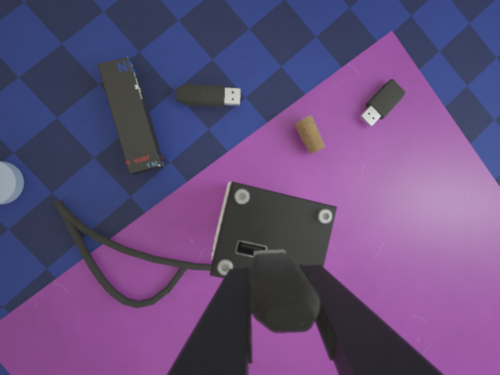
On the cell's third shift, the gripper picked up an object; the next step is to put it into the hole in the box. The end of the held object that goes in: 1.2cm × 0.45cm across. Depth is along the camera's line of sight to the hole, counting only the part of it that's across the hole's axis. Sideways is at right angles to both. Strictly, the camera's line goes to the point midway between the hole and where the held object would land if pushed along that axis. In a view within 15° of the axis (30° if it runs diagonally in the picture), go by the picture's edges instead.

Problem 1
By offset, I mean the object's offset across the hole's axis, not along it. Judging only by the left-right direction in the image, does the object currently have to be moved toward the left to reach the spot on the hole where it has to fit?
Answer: Yes

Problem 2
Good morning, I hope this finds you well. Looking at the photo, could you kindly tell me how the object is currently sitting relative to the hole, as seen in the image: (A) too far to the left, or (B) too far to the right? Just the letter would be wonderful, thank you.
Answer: B

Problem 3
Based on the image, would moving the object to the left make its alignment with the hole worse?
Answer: No

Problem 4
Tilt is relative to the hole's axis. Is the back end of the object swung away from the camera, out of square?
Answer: No

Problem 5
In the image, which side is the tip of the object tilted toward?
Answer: Right

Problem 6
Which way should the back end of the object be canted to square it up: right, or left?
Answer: It should be canted right.

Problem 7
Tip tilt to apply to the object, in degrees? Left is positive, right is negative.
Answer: +5°

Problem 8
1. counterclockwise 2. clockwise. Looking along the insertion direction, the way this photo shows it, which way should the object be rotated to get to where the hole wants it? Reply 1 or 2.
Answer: 2
